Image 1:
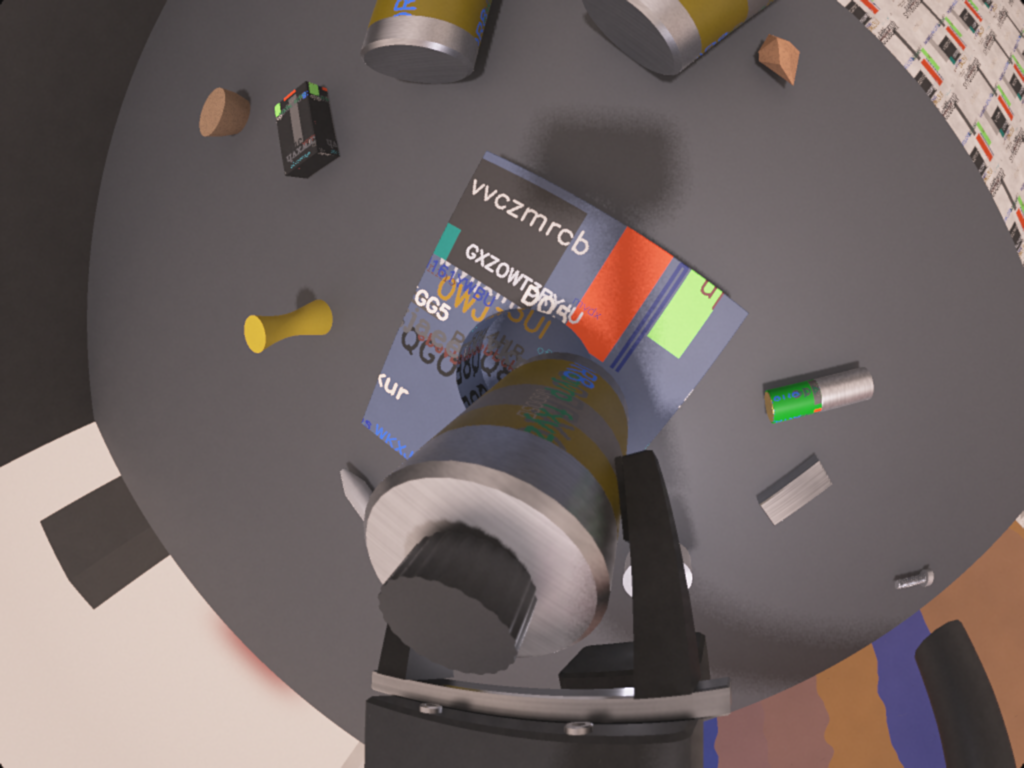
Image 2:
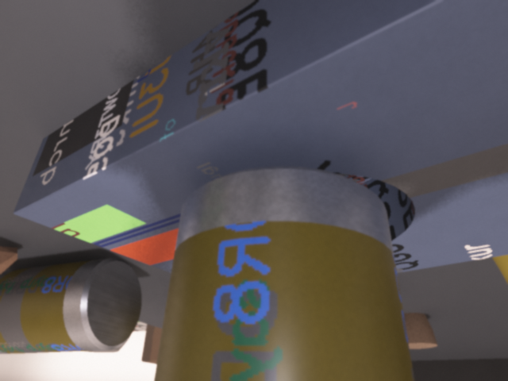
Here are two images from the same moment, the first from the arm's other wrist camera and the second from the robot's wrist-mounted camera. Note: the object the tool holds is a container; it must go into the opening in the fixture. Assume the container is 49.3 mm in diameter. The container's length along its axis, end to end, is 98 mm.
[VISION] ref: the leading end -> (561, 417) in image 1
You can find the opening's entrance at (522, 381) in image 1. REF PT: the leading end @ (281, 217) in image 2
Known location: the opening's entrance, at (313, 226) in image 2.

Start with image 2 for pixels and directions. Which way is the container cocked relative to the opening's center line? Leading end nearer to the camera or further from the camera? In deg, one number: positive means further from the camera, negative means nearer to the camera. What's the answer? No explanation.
0
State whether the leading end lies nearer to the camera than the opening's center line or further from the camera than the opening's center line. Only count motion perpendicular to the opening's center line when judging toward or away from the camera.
nearer
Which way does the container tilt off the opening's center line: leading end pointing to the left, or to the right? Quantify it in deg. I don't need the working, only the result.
right, 1 deg
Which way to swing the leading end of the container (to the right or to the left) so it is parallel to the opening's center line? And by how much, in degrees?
left, 1 deg
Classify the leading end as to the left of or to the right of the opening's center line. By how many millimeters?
left, 8.5 mm
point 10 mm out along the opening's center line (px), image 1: (514, 390)
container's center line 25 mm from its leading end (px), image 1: (546, 445)
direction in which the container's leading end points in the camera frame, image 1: [0.30, -0.28, 0.91]
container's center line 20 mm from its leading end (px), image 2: (281, 298)
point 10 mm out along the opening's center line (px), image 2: (316, 258)
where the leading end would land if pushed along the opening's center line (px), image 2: (281, 198)
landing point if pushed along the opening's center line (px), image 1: (564, 411)
